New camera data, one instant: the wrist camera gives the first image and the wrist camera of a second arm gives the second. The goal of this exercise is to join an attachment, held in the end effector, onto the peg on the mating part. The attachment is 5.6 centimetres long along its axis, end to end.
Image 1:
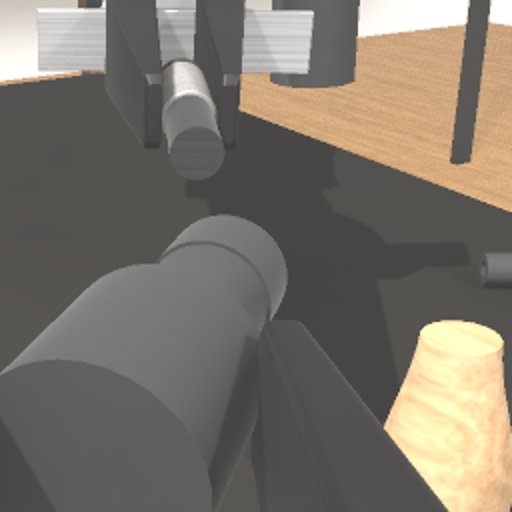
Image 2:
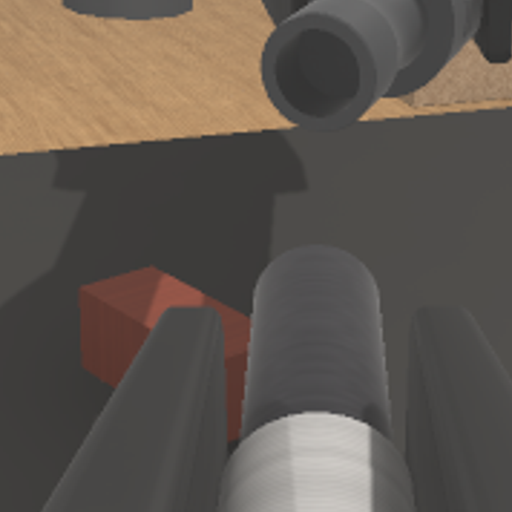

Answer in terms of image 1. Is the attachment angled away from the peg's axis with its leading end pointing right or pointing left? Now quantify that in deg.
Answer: right, 18.2°
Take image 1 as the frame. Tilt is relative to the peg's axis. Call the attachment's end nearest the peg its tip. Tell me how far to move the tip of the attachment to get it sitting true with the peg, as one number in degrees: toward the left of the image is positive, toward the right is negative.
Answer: 18.2°
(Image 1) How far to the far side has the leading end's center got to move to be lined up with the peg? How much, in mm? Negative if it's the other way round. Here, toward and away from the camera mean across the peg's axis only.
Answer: 2
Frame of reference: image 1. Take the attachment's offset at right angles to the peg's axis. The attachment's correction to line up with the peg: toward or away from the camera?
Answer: Away
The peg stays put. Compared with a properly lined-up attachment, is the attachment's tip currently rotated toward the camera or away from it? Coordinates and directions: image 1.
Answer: The tip is rotated 5.7° away from the camera.
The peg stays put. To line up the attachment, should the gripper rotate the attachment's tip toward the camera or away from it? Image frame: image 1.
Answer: Rotate the tip 5.7° toward the camera.
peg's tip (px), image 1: x=197, y=153
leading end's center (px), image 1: x=227, y=272
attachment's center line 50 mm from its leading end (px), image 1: x=105, y=447
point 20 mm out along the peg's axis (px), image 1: x=203, y=180
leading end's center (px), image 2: x=317, y=73
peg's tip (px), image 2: x=316, y=302
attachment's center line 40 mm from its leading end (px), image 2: x=394, y=10
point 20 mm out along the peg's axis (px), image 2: x=316, y=223
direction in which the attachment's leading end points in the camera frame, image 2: [-0.33, 0.43, -0.84]
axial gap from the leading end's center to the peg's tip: 73 mm
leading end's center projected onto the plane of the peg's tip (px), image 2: x=317, y=283
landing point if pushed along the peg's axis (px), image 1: x=197, y=144
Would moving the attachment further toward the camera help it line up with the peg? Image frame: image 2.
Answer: No
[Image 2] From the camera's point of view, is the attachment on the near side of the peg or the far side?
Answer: The near side.
